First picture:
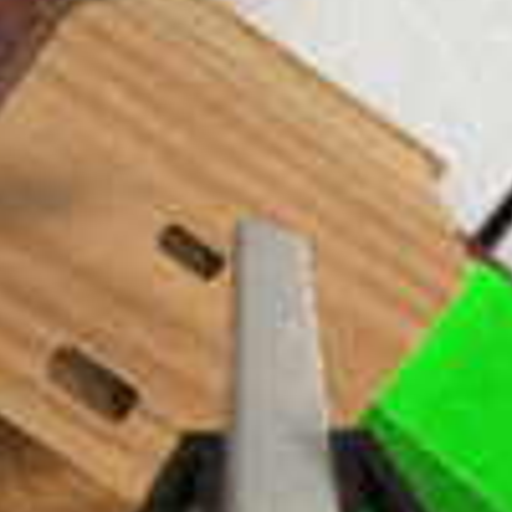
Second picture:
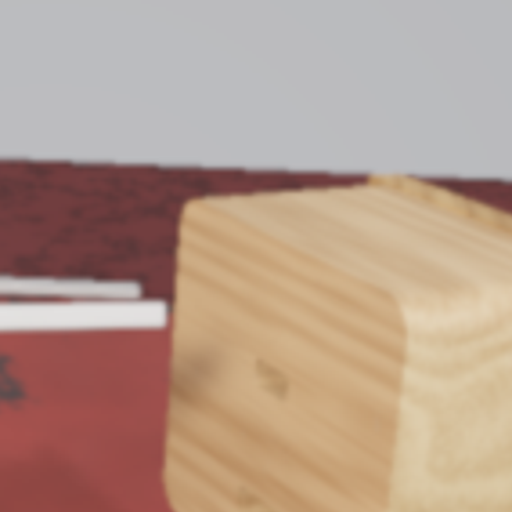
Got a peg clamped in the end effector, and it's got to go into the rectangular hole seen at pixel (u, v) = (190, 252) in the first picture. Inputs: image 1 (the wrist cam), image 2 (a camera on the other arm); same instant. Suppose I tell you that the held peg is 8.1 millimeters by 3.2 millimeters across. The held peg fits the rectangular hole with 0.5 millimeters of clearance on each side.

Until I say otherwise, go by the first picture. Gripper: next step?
Swing the peg's rear end 2 deg right and 6 deg to the far side, pivoting on its tip. Turn it 17 deg clockwise, as seen from its rear end. Move the peg 9.6 mm left and 8.7 mm to the far side. Then guide it straight in.
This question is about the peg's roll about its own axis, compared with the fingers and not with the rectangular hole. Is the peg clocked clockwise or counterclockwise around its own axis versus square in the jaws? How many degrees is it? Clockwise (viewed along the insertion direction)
Clockwise, 21 deg
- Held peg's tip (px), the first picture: (268, 240)
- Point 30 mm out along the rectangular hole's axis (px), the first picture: (193, 347)
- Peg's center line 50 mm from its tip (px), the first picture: (274, 386)
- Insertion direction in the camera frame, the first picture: [0.01, -0.22, 0.98]
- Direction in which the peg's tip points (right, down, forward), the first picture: [0.05, -0.12, 0.99]
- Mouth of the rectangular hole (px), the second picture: (271, 380)
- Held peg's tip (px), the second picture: (153, 314)
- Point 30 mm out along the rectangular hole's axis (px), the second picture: (89, 403)
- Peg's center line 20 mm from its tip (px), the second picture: (18, 317)
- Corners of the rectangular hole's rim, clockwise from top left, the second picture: (256, 356), (288, 376), (286, 404), (254, 383)
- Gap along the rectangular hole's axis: 21.5 mm
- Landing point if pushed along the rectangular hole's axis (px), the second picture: (284, 300)
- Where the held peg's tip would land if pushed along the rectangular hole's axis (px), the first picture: (259, 181)
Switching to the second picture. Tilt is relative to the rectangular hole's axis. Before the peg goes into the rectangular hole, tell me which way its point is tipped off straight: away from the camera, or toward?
Toward
